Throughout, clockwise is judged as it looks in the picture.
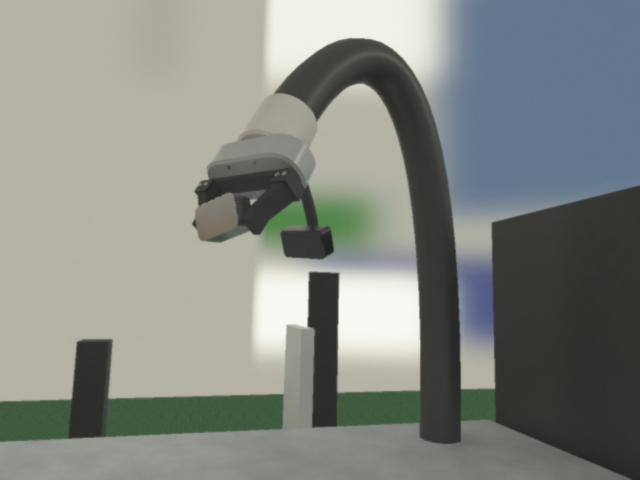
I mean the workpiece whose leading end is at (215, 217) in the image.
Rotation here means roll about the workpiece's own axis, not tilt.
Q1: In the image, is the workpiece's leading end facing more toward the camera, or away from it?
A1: Toward
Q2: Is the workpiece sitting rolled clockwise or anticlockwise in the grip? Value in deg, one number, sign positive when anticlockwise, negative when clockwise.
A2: 14.7
